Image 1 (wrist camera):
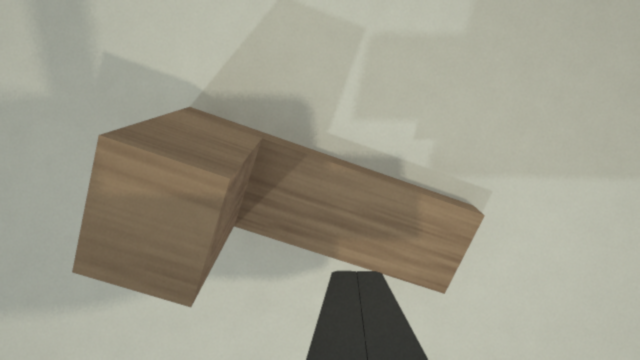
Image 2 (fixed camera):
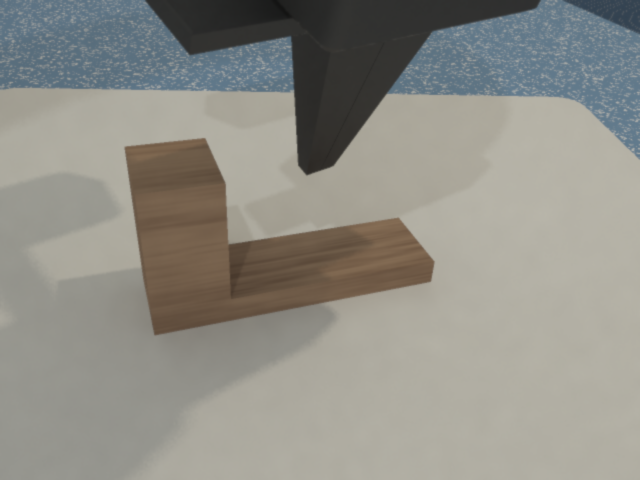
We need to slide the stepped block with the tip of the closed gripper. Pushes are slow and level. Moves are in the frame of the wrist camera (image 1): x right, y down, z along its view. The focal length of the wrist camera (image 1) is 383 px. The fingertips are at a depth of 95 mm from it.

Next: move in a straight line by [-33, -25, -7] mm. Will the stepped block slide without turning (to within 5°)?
No.

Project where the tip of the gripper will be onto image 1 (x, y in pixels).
[212, 177]

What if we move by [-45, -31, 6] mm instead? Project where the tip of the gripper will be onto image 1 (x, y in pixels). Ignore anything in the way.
[185, 153]

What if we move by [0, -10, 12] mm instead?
[351, 231]

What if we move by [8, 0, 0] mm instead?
[386, 276]
